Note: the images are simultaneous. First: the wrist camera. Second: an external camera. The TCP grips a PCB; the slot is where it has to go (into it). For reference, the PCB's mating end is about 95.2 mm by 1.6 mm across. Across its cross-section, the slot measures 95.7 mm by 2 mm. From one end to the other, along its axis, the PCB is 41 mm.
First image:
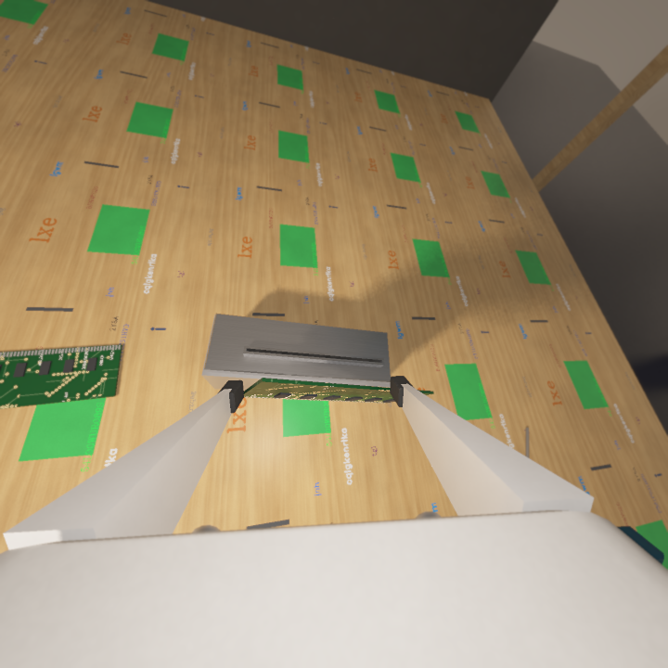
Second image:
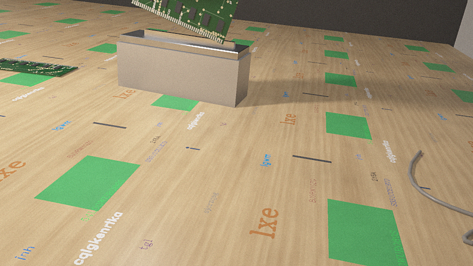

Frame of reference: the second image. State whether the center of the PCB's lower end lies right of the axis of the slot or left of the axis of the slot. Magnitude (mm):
Left, 12 mm
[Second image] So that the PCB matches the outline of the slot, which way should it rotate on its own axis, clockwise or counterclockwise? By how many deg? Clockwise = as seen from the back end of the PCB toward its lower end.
Clockwise, 3°
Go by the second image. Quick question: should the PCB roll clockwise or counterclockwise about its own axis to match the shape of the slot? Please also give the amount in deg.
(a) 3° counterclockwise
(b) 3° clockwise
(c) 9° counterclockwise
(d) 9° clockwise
b
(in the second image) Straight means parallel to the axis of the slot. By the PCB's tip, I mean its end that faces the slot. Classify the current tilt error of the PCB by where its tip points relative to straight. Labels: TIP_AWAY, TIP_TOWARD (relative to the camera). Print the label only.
TIP_AWAY
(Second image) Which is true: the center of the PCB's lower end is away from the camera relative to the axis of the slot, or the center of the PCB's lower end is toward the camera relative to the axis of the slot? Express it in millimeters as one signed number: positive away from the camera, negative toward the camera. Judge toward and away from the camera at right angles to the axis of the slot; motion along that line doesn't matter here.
-30
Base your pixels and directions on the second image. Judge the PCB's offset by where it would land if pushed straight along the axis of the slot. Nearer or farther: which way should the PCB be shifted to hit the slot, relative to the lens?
Farther
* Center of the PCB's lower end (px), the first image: (323, 399)
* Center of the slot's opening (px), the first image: (318, 355)
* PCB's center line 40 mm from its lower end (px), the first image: (362, 387)
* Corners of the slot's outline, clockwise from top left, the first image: (249, 348), (379, 359), (379, 362), (249, 351)
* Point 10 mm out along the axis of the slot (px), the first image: (320, 351)
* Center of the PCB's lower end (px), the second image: (176, 23)
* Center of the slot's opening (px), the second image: (188, 35)
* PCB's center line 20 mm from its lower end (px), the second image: (183, 2)
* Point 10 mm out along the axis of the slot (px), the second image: (189, 25)
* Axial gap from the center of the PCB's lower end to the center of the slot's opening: 15 mm
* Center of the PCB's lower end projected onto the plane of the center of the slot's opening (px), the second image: (176, 40)
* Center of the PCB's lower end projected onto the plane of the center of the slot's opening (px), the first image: (318, 403)
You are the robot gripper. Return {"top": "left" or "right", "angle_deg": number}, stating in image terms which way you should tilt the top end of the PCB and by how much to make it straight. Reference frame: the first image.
{"top": "left", "angle_deg": 16}
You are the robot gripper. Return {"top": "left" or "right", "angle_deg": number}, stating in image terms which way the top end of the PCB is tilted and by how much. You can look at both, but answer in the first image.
{"top": "right", "angle_deg": 16}
